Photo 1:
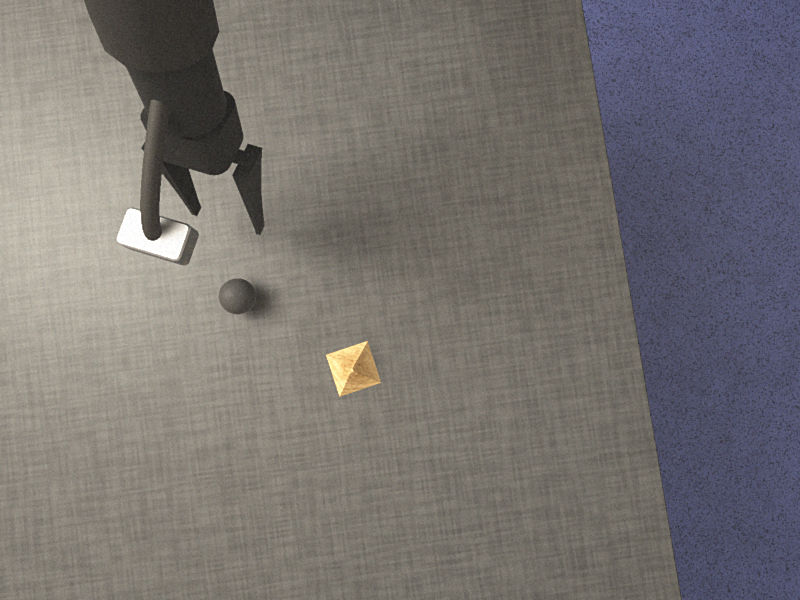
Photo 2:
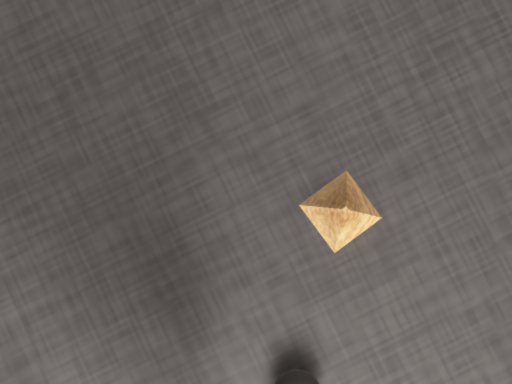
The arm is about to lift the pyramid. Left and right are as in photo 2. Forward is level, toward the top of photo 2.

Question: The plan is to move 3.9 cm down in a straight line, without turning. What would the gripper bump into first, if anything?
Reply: Nothing
